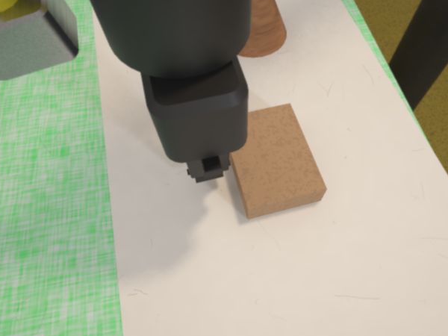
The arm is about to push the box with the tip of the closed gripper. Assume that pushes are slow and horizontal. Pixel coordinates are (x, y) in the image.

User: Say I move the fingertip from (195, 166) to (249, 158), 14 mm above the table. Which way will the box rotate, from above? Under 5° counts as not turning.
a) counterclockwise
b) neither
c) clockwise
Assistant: b
